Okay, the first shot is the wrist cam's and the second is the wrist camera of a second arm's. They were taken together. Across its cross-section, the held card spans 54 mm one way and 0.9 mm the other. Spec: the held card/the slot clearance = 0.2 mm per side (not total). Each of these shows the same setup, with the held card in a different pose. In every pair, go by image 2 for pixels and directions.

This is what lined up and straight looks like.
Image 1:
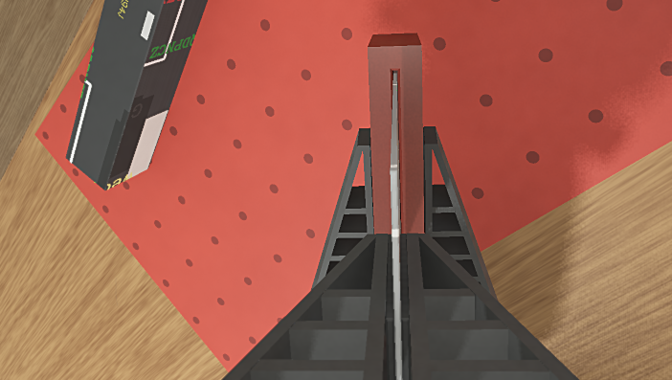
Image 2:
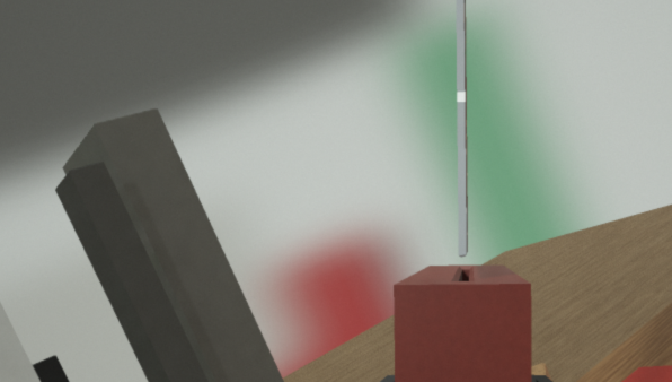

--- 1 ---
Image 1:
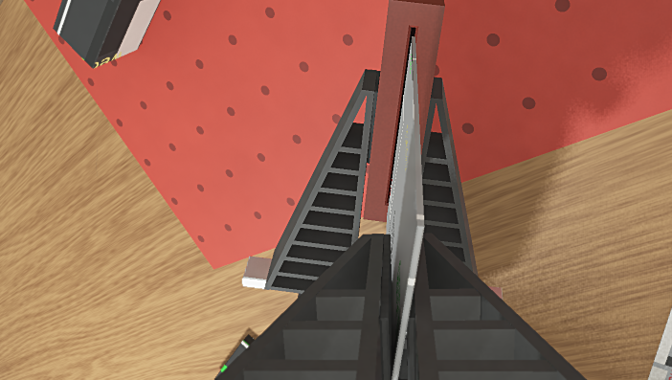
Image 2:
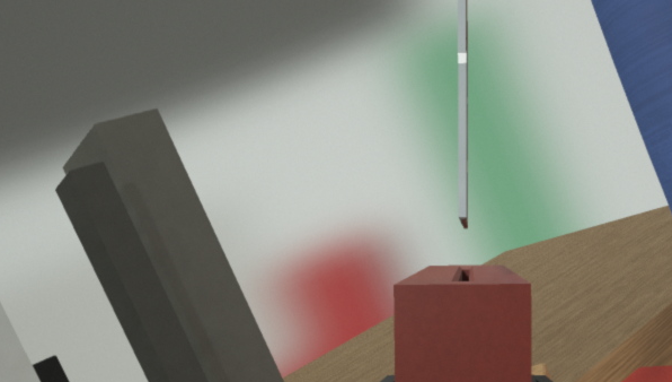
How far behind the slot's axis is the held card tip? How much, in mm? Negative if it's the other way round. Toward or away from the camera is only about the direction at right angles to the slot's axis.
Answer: 0.0
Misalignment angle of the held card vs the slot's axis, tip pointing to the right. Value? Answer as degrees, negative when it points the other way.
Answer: 0
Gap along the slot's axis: 7.1 mm

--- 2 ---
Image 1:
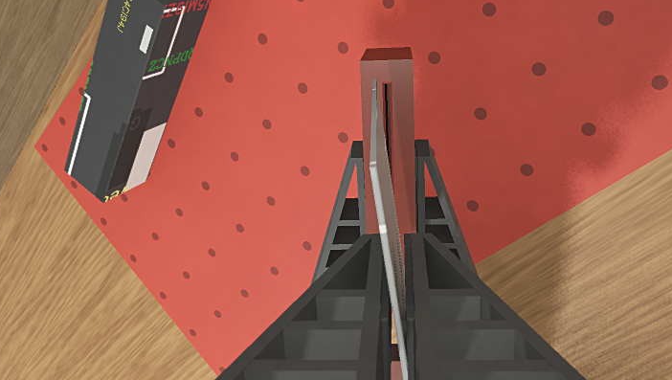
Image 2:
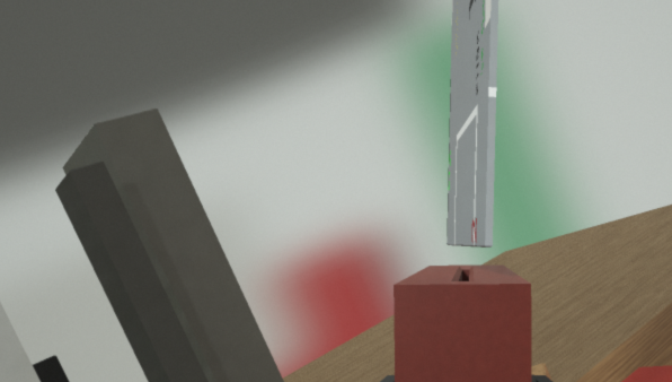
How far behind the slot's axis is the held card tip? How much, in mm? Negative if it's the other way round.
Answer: 2.5
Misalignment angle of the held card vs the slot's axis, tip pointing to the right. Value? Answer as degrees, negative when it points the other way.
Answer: -2
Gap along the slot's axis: 3.9 mm
